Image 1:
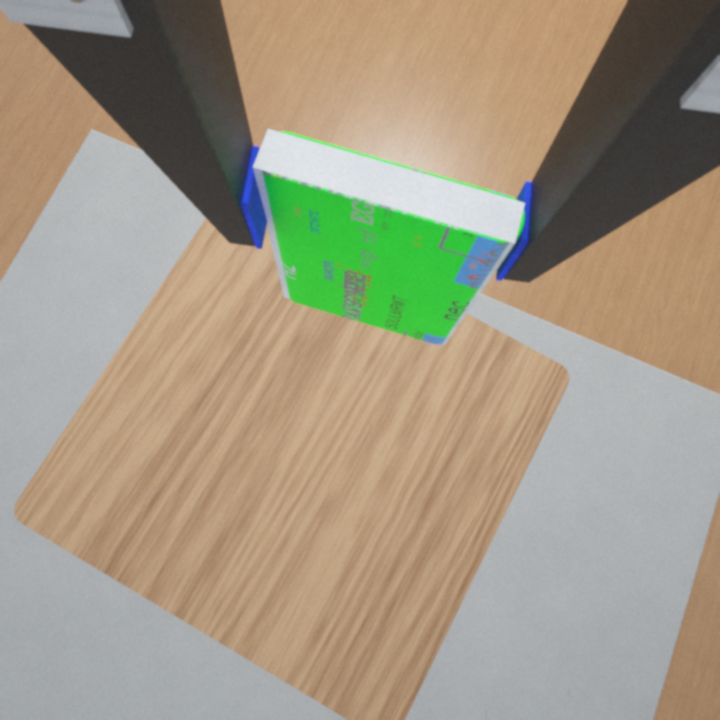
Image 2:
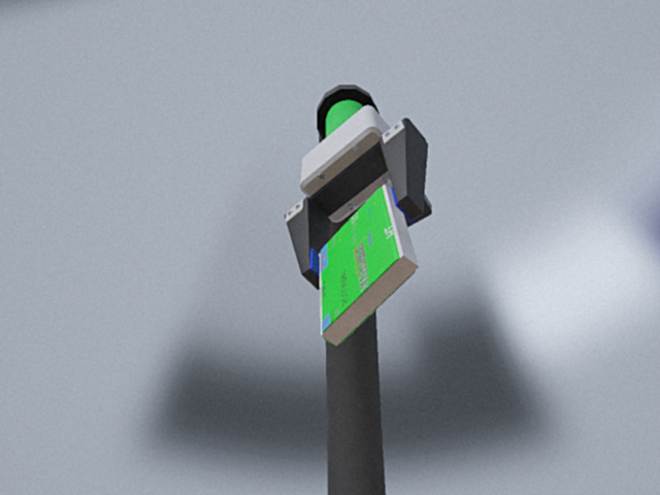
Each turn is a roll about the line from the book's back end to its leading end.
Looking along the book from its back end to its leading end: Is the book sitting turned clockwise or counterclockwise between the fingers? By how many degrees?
Clockwise, 9°

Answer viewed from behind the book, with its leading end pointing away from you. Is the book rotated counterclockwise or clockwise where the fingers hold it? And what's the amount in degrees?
Clockwise, 9°

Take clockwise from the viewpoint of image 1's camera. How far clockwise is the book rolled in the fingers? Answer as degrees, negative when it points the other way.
9

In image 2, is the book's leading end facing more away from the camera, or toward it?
Toward
